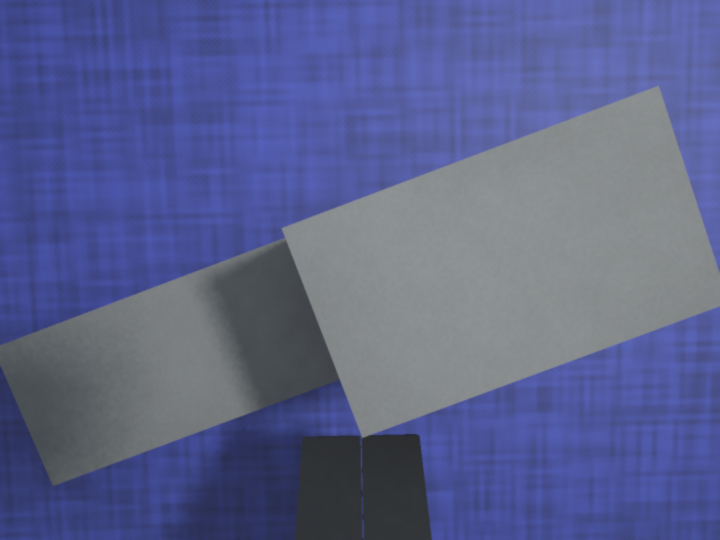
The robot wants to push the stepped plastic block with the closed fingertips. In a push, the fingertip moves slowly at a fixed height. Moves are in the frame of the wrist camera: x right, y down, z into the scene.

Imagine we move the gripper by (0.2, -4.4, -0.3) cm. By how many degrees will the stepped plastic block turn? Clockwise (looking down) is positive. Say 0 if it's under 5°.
14

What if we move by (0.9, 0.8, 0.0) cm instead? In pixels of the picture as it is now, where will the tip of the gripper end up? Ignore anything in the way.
(399, 498)
